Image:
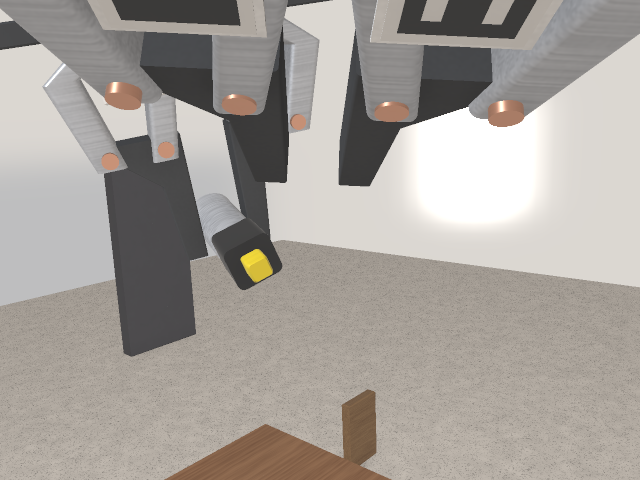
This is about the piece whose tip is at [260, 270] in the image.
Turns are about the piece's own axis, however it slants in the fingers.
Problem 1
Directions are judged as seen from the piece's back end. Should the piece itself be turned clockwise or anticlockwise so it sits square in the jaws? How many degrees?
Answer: anticlockwise, 14 degrees

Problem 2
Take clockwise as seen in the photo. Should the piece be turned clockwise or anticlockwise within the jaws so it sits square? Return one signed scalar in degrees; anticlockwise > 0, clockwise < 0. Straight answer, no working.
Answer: -14

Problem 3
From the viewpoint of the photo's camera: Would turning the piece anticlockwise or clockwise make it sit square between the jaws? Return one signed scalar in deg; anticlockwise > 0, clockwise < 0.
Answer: -14

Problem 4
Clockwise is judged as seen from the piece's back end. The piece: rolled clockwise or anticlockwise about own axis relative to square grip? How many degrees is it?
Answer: clockwise, 14 degrees
